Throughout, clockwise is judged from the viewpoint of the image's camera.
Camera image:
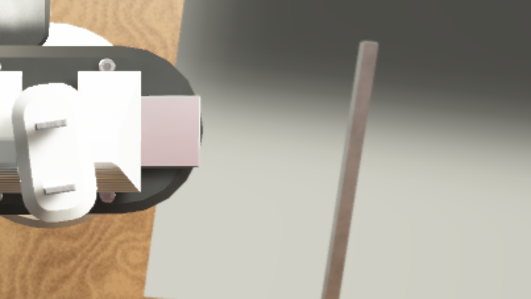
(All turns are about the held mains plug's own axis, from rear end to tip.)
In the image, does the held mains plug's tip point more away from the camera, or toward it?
toward
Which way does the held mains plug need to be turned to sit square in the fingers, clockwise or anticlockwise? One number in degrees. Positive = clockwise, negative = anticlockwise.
7.4
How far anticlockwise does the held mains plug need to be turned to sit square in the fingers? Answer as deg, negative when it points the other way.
-7.4
